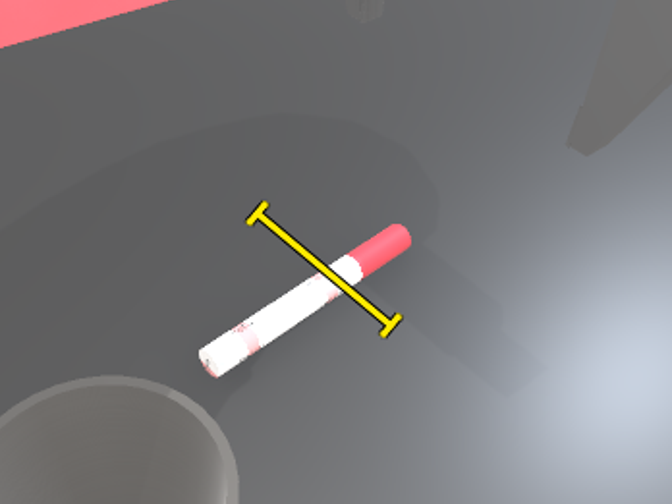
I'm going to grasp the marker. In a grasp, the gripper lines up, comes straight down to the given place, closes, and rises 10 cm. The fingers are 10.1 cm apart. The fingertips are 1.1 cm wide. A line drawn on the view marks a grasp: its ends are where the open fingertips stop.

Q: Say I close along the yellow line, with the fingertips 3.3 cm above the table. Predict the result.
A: The fingers miss it, and close on air.
